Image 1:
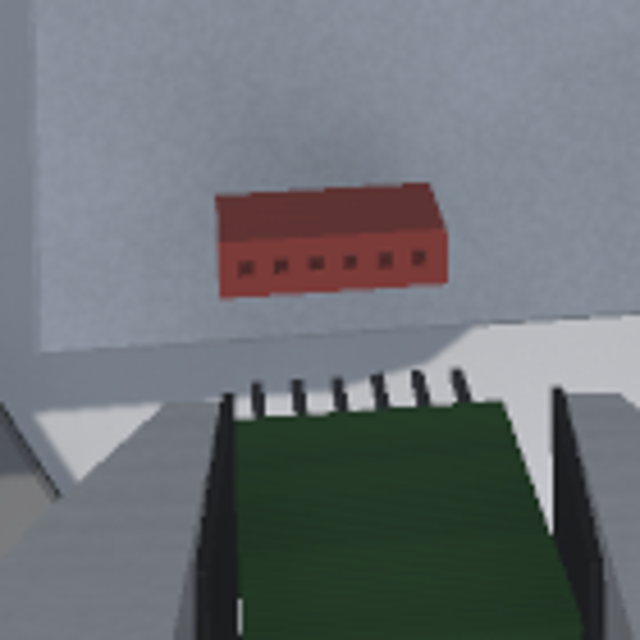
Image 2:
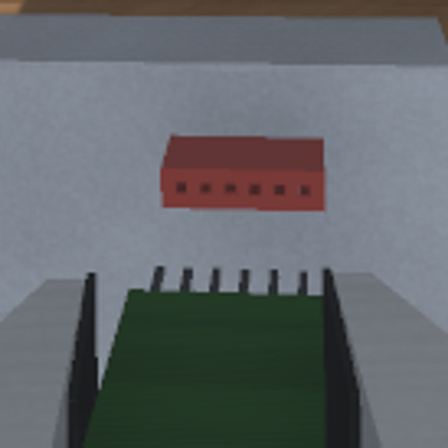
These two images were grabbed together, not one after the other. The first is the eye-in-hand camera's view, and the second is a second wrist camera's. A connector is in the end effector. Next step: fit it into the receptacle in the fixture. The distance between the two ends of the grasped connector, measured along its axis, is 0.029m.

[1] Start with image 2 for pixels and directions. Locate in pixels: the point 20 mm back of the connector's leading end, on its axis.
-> (213, 405)

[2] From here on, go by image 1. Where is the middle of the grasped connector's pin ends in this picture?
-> (357, 381)

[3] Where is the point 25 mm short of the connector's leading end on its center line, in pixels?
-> (407, 631)

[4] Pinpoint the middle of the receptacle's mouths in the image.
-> (333, 263)

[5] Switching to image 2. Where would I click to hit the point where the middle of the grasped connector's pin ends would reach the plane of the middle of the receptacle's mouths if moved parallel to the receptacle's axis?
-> (242, 190)

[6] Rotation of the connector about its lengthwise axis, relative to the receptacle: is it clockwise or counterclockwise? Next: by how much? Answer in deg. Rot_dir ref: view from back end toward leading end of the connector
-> 0.0°

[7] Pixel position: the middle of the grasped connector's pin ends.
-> (231, 272)

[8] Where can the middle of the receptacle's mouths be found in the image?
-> (242, 189)

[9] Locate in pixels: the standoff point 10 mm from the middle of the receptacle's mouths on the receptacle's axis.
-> (236, 234)

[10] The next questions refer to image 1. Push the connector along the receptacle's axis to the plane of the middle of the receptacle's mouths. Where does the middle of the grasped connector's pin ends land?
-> (333, 263)

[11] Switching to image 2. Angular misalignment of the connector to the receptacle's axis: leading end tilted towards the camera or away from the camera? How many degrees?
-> 0.0°
